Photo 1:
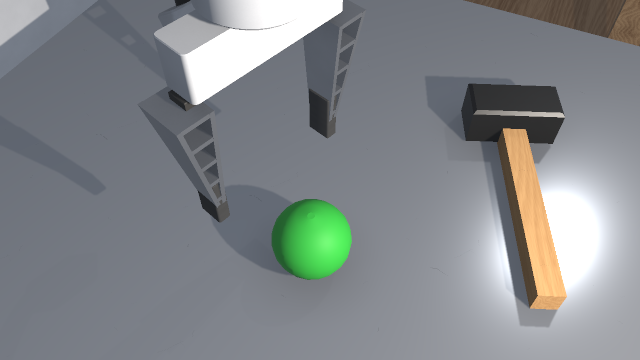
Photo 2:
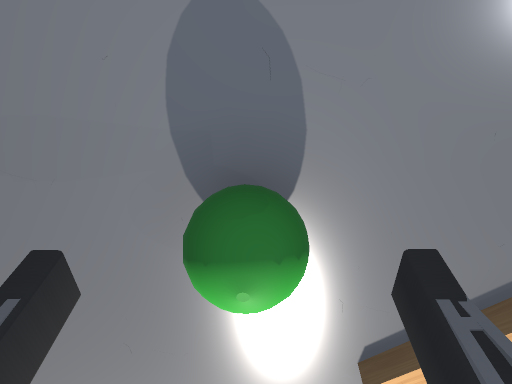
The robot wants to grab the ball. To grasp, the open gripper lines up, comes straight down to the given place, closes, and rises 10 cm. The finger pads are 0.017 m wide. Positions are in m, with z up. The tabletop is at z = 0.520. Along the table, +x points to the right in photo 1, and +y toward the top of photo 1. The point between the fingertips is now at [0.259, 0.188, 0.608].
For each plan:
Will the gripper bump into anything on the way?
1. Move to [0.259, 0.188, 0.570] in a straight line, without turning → No.
